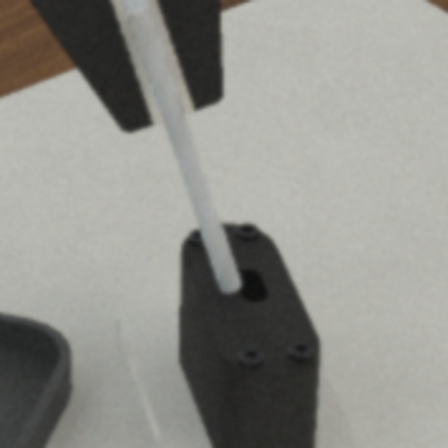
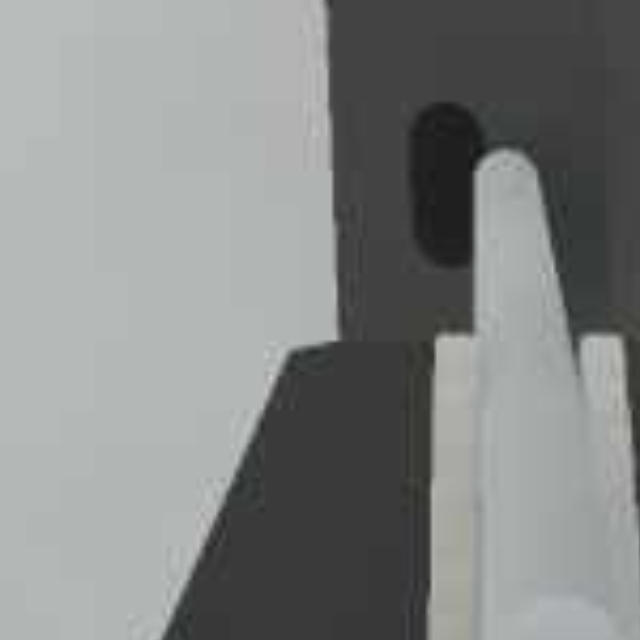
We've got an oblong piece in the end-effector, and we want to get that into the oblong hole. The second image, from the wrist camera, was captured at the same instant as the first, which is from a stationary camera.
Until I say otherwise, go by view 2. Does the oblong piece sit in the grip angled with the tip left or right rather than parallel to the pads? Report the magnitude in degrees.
0°
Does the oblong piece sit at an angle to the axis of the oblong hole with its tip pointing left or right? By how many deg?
Left, 16°
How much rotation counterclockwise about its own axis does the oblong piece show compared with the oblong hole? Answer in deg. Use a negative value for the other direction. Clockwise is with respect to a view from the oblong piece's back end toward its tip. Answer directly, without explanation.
-2
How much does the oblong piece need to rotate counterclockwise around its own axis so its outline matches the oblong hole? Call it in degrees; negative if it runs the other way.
2
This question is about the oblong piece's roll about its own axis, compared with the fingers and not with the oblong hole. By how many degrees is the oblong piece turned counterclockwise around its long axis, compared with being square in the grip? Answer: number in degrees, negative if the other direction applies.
0
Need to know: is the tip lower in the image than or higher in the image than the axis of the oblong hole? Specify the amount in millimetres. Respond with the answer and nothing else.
Lower, 2.2 mm
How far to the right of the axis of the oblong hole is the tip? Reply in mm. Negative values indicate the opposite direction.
4.6
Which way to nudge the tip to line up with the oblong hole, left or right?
Left
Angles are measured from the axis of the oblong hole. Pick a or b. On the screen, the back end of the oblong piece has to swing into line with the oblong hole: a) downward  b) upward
a
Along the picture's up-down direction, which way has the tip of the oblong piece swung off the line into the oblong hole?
Downward
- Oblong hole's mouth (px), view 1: (251, 285)
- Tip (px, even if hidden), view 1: (227, 277)
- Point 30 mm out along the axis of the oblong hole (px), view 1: (256, 167)
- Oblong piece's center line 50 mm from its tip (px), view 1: (170, 106)
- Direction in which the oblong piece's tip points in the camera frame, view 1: [0.31, 0.70, 0.64]
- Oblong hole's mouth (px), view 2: (448, 184)
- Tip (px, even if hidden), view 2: (506, 225)
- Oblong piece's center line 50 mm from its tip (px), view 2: (528, 456)
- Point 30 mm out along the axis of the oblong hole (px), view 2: (295, 329)
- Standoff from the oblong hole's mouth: 1.0 mm
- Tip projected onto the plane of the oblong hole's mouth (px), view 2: (509, 221)
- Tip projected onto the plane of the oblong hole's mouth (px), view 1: (227, 281)
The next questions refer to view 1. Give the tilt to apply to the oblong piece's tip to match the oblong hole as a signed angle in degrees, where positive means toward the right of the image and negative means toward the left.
-15°
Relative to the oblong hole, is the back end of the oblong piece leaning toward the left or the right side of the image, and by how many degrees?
Toward the left side, 15 degrees
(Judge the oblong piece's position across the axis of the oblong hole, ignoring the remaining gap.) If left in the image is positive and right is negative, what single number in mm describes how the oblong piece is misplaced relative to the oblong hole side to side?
+5.0 mm
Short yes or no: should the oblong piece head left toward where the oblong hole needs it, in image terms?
No
